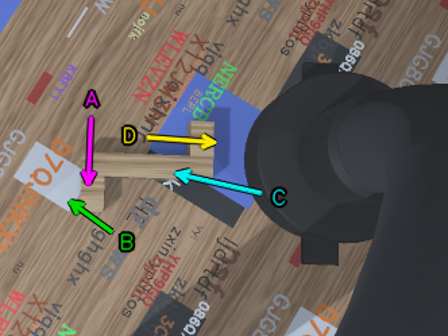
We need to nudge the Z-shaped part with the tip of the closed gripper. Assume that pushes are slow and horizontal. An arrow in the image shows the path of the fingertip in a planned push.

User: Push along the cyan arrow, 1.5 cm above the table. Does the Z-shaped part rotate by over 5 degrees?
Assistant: No.
